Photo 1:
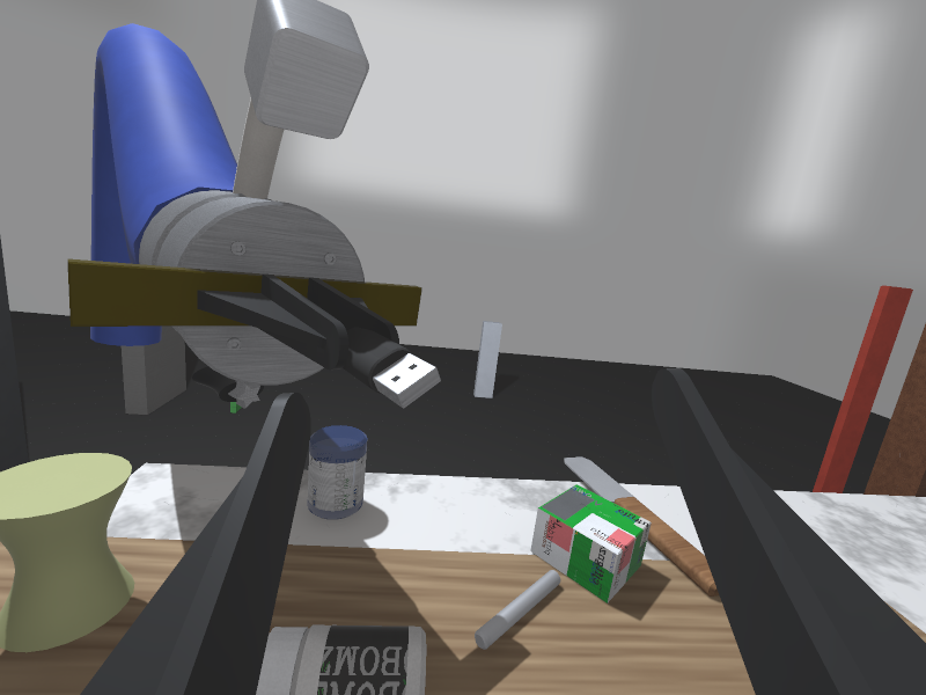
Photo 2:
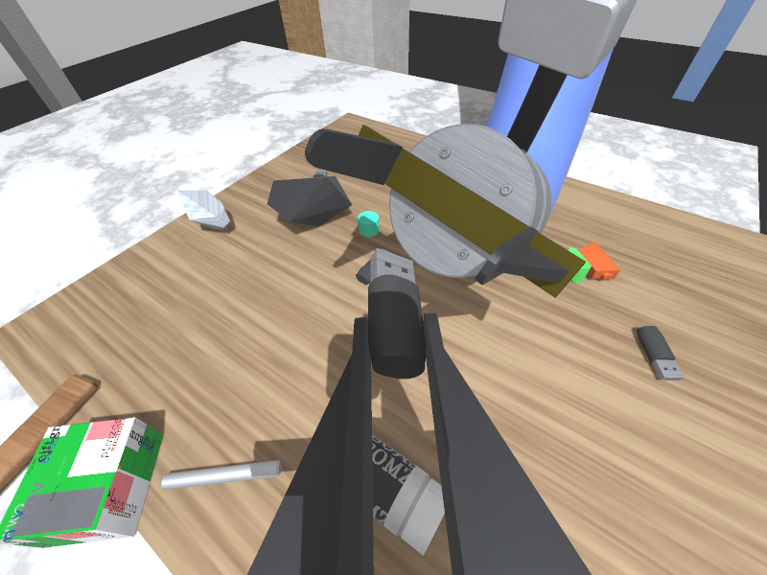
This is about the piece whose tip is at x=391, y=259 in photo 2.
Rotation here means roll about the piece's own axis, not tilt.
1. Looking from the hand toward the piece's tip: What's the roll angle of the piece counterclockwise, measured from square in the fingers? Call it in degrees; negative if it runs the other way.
-31

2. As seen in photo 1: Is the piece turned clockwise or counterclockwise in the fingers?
Counterclockwise

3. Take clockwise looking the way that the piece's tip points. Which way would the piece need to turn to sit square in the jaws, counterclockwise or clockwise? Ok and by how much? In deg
31° counterclockwise
